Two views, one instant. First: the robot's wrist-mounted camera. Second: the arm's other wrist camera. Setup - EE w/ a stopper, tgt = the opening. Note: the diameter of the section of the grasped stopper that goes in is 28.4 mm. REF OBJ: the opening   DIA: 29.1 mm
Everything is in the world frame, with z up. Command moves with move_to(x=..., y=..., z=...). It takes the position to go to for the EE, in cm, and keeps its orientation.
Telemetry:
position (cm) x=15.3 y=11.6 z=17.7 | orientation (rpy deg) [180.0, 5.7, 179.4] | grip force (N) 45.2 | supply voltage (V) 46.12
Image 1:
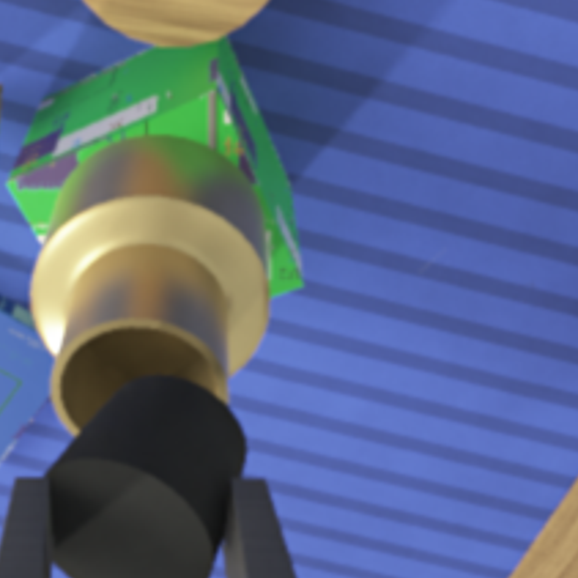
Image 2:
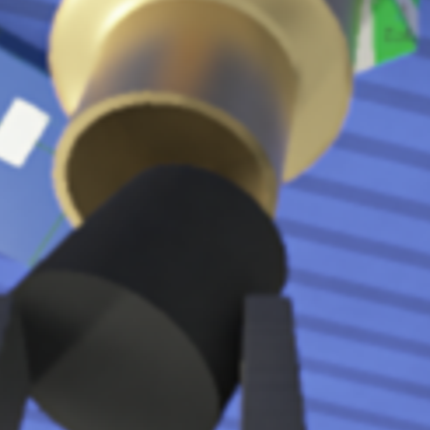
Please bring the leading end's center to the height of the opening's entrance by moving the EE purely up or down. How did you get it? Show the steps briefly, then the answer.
Now at x=15.3 y=11.6 z=17.7
Move by x=0.0 y=0.0 z=-1.2
x: 15.3 + 0.0 = 15.3
y: 11.6 + 0.0 = 11.6
z: 17.7 - 1.2 = 16.5
So: move_to(x=15.3, y=11.6, z=16.5)
